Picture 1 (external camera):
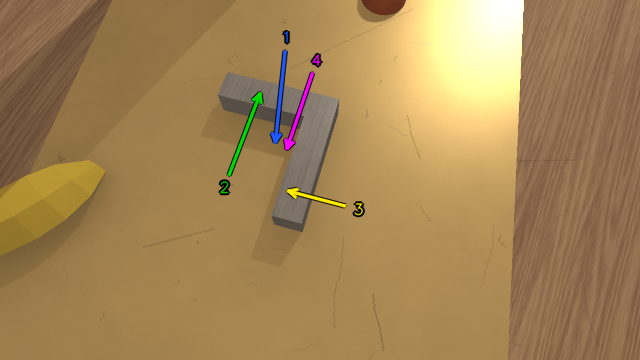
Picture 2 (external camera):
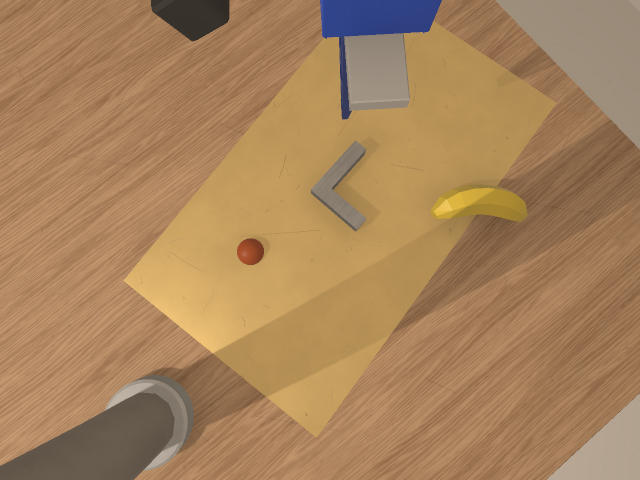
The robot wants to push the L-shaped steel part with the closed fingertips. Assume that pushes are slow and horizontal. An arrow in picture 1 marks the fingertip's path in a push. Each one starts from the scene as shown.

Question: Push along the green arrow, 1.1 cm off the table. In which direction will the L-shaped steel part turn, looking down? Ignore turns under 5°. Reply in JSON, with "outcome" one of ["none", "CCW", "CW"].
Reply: {"outcome": "CW"}

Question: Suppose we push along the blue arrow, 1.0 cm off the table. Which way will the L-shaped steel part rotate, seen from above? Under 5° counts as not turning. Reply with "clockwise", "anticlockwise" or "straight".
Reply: anticlockwise
